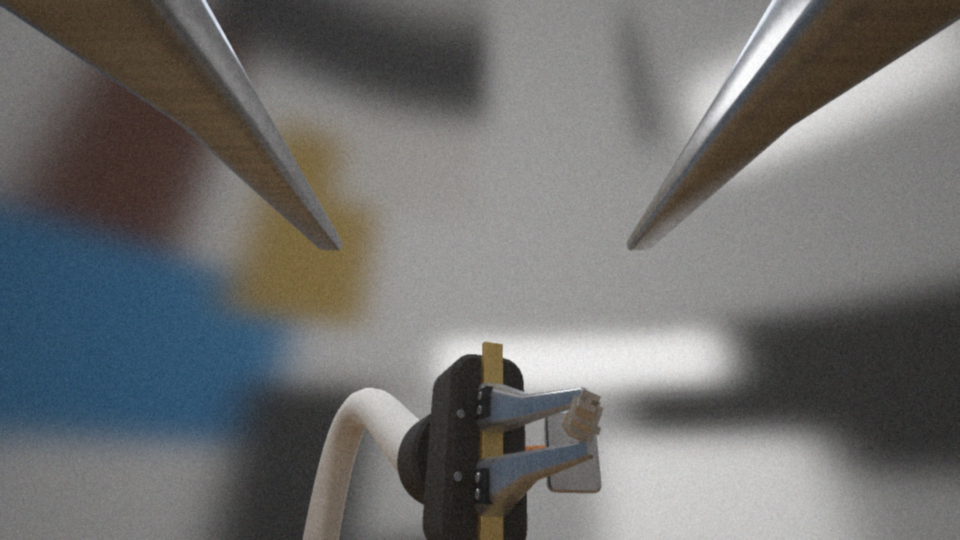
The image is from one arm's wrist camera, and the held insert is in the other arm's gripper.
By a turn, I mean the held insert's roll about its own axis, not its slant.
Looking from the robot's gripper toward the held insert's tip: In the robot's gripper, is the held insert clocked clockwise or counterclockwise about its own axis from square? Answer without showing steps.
Counterclockwise
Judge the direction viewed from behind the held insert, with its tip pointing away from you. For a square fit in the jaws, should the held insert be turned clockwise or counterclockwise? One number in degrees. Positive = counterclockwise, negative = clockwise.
-25
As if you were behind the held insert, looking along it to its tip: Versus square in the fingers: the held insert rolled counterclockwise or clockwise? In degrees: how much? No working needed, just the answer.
Counterclockwise, 25 degrees
